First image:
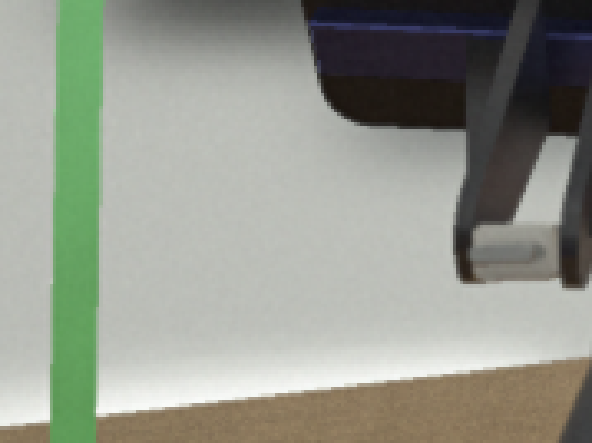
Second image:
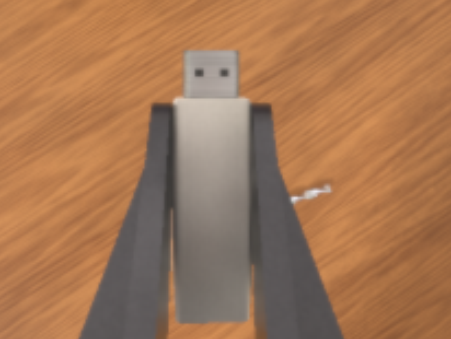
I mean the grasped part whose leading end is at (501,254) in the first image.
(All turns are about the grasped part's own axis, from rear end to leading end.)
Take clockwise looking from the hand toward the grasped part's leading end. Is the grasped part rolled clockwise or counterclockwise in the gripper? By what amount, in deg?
4.2 degrees clockwise
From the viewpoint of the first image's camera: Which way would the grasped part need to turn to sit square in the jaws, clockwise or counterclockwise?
clockwise
